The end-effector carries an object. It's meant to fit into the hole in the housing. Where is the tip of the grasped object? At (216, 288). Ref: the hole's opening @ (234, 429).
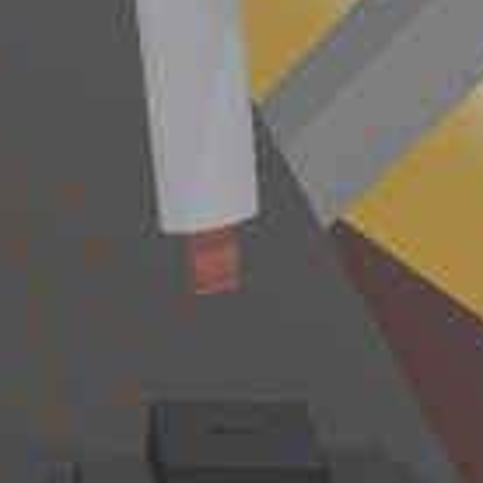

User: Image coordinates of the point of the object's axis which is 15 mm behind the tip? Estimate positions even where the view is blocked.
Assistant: (202, 136)
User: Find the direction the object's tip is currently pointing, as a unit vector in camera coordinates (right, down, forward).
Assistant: [0.18, 0.90, 0.39]
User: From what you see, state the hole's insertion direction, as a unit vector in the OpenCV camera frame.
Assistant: [0.03, 0.92, 0.39]
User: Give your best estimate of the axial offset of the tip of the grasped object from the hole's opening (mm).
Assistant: 14.0
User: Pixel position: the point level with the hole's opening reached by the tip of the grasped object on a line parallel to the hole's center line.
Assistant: (206, 420)
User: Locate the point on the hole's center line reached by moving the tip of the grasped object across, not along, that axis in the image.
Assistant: (245, 296)
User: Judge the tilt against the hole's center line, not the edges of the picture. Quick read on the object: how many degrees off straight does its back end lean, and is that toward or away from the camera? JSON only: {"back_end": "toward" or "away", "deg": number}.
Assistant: {"back_end": "toward", "deg": 3}
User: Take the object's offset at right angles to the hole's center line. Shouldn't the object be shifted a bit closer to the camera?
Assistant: Yes
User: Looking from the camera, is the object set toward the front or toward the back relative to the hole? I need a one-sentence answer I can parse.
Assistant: It is set toward the back.
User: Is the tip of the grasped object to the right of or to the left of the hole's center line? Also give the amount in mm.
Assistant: 2.7 mm left
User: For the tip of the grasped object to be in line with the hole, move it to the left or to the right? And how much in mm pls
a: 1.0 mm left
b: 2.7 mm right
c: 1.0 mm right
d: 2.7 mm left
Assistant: b
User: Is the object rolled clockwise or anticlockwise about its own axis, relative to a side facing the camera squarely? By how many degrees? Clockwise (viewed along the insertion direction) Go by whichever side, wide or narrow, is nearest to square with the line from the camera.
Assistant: Unclear from this view: somewhere between 15 degrees anticlockwise and 49 degrees anticlockwise. A closer look or another angle would help.
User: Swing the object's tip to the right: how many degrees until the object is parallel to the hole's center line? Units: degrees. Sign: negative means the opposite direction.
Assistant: -8
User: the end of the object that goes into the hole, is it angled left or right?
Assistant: right
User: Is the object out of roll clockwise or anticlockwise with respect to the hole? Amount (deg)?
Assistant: Can't tell exactly from this view: somewhere between 4 degrees clockwise and 30 degrees anticlockwise. I'd look again from closer, or from another side.
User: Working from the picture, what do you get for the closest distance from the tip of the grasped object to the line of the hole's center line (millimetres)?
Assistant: 3.0
